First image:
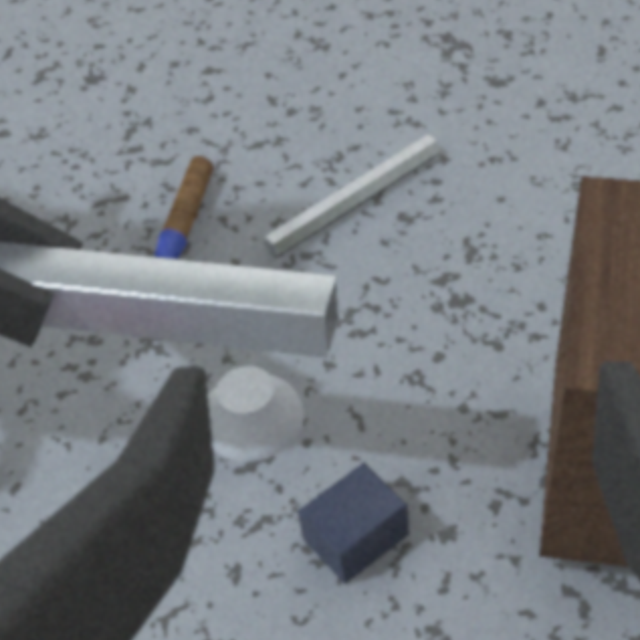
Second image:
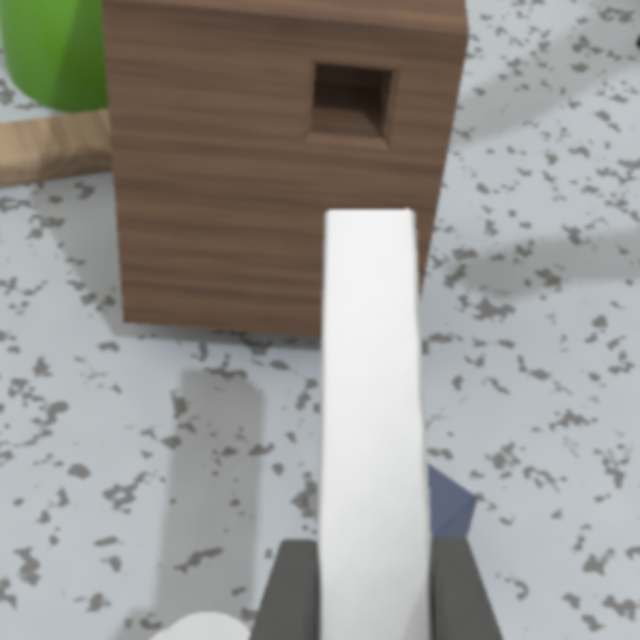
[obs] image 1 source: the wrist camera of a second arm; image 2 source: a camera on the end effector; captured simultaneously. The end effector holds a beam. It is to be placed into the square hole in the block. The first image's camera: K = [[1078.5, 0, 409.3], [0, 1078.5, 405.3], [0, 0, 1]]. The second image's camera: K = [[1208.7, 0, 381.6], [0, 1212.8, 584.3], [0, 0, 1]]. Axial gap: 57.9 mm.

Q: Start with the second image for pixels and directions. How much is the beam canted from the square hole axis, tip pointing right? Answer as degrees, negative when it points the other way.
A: 1
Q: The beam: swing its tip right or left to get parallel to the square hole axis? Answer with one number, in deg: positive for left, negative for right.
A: 1
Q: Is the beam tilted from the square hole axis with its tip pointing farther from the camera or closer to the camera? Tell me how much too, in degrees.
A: 0°
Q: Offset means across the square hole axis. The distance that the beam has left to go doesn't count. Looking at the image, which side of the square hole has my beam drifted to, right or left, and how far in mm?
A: Right, 3.1 mm
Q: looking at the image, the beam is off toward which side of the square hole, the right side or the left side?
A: the right side
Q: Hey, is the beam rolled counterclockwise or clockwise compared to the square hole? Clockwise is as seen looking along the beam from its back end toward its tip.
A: counterclockwise
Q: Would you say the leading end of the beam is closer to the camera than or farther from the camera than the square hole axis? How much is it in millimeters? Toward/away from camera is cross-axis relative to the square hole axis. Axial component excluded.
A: 10.4 mm closer
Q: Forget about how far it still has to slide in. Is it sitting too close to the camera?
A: Yes
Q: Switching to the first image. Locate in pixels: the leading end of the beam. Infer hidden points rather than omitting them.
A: (331,317)
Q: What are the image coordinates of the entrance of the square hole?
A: (563,361)
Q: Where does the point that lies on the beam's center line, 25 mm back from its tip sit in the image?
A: (233,306)
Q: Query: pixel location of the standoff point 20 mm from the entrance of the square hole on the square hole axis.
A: (483,353)
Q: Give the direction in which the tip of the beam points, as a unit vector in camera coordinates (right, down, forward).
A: [0.99, 0.11, -0.11]
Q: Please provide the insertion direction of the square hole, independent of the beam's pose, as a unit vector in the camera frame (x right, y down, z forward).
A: [0.99, 0.10, -0.10]
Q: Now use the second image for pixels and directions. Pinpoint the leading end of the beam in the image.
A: (370,247)
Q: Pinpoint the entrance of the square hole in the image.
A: (350,106)
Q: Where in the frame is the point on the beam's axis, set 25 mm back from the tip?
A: (371,350)
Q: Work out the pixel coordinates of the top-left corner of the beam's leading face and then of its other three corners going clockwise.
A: (323,210), (415,209), (413,282), (327,283)
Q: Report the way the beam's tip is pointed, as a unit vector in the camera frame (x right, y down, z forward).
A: [-0.01, -0.81, 0.59]
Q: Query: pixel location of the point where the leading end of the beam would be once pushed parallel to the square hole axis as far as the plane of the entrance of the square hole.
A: (364,58)
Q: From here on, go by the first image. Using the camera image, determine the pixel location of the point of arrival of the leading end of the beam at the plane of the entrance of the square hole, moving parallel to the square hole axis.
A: (567,339)
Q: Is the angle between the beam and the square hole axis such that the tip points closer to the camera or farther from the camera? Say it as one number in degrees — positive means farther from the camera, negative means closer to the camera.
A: 0
